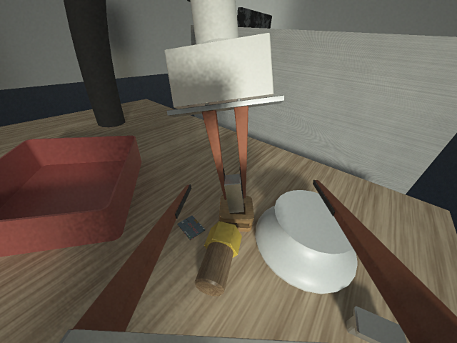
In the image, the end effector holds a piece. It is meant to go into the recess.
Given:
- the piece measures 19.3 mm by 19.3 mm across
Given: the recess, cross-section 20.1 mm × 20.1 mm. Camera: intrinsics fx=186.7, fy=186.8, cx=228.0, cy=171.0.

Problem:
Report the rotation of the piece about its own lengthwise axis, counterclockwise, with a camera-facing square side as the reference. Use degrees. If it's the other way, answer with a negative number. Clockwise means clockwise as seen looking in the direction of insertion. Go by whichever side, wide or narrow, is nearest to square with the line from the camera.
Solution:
-5

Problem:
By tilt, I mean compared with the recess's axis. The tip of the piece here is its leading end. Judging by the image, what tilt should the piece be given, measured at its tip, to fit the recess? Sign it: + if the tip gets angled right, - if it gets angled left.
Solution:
-11°

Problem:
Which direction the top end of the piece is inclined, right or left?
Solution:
It is inclined to the left.

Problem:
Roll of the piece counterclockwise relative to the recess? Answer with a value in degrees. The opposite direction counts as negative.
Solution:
0

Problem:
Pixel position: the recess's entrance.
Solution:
[237, 208]

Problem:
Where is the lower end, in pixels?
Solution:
[236, 207]

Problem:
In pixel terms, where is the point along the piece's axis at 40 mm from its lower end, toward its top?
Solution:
[233, 185]

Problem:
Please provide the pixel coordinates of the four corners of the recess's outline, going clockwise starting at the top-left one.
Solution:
[230, 202], [244, 203], [245, 214], [230, 213]

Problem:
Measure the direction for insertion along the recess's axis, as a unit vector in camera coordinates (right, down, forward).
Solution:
[-0.06, 0.81, 0.58]

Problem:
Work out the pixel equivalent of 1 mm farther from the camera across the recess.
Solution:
0.5

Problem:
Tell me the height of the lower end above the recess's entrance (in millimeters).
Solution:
2.8 mm

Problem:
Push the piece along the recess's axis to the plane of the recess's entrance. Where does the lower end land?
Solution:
[236, 208]
